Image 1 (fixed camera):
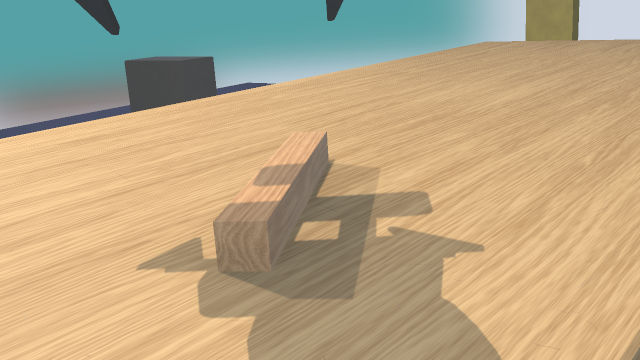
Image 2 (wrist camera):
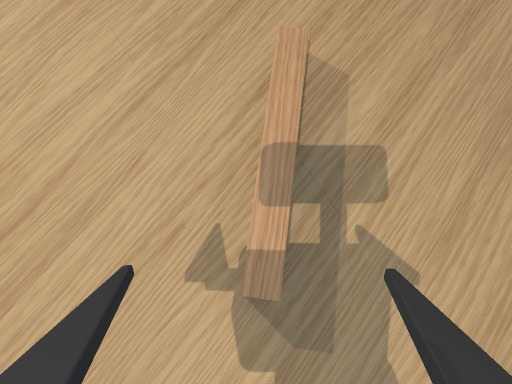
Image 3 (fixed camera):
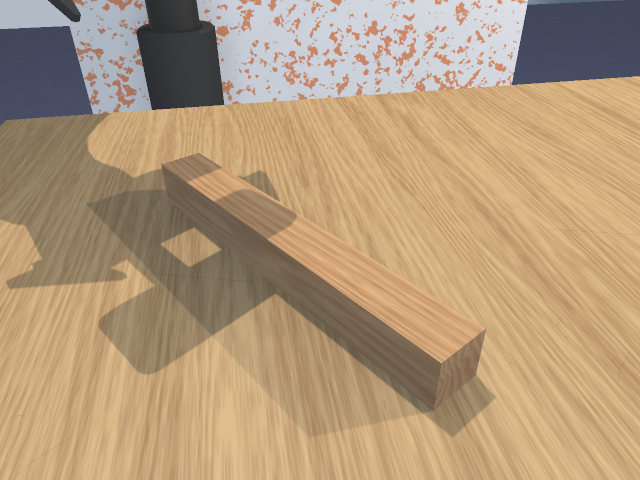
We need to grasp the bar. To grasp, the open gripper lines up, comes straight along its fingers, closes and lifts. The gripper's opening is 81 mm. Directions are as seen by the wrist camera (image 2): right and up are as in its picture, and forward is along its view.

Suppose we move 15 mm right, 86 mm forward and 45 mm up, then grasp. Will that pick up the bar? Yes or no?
No

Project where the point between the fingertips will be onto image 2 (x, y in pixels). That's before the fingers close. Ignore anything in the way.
(282, 160)

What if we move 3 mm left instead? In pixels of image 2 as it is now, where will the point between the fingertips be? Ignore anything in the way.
(247, 271)

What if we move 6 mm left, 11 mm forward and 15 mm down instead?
(241, 304)

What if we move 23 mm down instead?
(258, 343)

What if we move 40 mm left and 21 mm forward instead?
(154, 257)

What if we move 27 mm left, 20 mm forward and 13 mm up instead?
(189, 224)

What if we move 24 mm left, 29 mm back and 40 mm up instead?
(154, 126)

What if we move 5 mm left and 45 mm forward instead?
(246, 246)

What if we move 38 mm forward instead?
(257, 248)
